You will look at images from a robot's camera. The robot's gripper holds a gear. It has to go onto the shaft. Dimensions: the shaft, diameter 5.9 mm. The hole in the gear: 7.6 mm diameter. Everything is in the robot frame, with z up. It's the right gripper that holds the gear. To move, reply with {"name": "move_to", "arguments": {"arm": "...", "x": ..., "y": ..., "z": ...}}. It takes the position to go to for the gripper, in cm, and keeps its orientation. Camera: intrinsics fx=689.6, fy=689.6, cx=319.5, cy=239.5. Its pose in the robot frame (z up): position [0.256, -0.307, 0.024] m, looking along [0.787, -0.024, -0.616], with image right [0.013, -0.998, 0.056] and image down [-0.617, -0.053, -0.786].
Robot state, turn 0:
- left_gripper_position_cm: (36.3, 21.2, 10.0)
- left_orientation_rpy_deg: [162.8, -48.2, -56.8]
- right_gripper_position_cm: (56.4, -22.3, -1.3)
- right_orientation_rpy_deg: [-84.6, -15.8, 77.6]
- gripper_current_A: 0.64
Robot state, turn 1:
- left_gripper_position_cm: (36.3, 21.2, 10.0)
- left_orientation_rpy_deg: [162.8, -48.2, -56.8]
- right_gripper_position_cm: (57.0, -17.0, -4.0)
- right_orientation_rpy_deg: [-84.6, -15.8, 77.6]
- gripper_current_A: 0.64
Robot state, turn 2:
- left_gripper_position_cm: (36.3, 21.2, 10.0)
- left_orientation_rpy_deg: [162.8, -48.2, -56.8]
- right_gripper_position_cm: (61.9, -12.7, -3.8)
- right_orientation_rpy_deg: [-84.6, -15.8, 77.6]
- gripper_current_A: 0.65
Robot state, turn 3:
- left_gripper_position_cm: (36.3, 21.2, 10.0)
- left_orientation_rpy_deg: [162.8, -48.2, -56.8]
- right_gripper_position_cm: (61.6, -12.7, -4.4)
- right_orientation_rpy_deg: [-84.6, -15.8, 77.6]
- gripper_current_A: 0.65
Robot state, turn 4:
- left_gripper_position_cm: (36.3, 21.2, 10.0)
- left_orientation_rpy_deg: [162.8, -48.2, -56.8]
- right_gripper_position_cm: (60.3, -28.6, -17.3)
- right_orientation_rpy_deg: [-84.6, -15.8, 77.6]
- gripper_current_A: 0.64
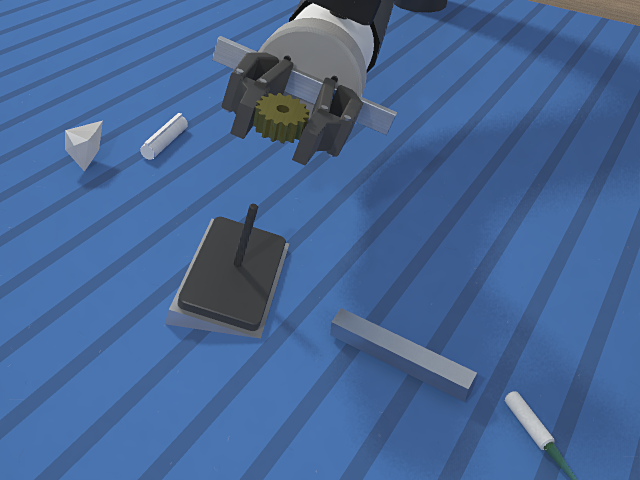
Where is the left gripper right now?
(36.3, 21.2, 10.0)

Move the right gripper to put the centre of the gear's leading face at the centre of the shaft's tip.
{"name": "move_to", "arguments": {"arm": "right", "x": 60.3, "y": -27.1, "z": -23.1}}
